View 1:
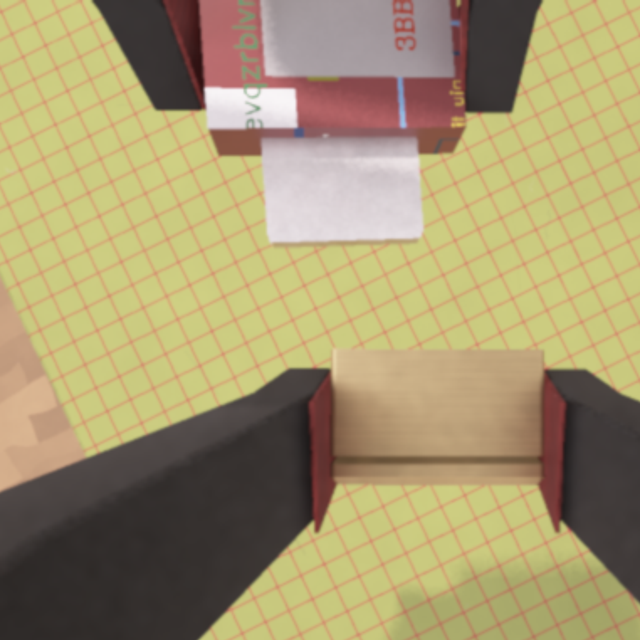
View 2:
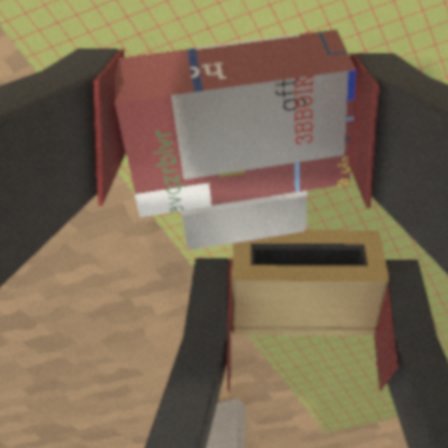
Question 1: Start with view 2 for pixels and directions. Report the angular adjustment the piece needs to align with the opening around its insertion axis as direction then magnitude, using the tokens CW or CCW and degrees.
CW 9
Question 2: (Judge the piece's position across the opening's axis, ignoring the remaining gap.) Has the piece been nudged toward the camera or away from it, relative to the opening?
Toward it
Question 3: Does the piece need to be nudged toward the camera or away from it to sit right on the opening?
Away from it
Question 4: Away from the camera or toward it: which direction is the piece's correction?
Away from the camera.
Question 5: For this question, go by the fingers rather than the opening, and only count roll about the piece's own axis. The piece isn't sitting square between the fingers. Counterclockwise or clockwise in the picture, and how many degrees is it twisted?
Counterclockwise, 9°
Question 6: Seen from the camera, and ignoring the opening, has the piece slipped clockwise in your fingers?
No
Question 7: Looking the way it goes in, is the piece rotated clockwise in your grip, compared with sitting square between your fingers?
No
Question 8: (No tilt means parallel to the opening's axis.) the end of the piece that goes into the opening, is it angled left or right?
right
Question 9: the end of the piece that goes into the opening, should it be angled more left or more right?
left
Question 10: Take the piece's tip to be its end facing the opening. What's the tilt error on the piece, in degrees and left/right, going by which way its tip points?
4° right
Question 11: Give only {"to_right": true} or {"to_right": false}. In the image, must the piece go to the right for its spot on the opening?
{"to_right": true}
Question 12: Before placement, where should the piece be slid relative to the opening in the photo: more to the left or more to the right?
It should be slid more to the right.
